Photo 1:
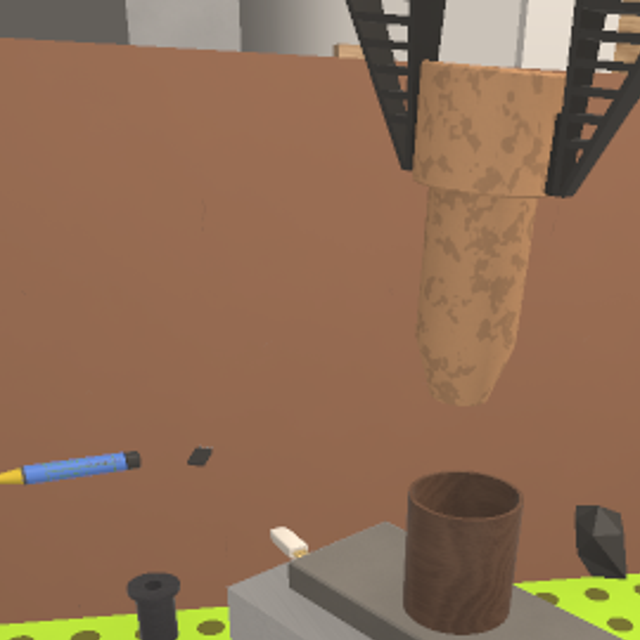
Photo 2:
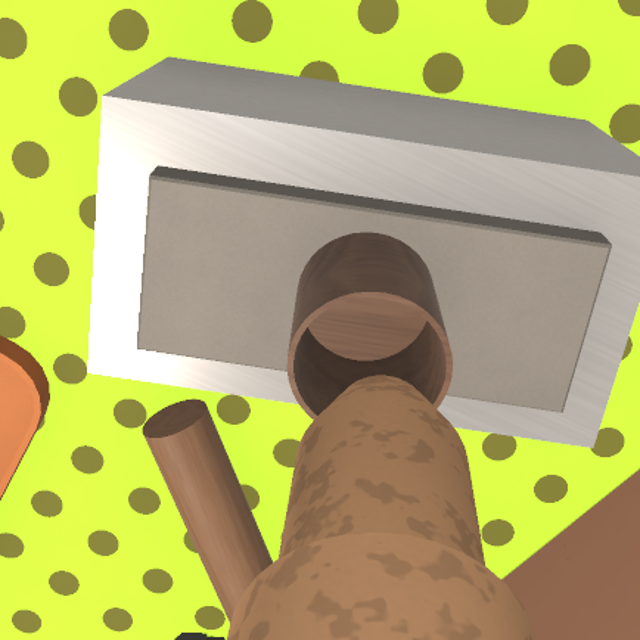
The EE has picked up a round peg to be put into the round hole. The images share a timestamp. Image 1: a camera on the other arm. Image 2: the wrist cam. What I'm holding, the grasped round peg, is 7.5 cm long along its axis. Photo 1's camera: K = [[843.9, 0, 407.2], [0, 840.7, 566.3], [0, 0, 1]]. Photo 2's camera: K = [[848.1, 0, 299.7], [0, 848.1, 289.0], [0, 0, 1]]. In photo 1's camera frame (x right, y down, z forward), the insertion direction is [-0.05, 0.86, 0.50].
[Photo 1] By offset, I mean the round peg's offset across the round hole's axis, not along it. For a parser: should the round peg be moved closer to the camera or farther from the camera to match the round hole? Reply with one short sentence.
It should be moved farther from the camera.

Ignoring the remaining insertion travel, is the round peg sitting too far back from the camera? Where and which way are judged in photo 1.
No.

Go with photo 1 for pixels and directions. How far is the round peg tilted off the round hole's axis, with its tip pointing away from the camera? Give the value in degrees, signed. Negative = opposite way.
1

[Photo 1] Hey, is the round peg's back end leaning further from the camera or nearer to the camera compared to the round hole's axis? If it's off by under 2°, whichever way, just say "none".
none
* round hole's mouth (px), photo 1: (466, 494)
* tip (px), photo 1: (458, 395)
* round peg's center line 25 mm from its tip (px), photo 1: (470, 300)
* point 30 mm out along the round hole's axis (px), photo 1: (475, 394)
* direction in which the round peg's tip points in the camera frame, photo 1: [-0.08, 0.85, 0.52]
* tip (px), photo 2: (381, 416)
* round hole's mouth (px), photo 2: (369, 368)
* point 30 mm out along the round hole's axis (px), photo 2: (374, 448)
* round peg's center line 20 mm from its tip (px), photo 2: (381, 487)
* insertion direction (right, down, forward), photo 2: [0.05, -0.37, 0.93]
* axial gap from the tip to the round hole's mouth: 31.1 mm
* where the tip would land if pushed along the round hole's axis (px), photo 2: (375, 337)
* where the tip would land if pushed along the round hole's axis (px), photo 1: (450, 500)

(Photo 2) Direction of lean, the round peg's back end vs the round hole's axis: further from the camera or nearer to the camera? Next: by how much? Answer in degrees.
0°
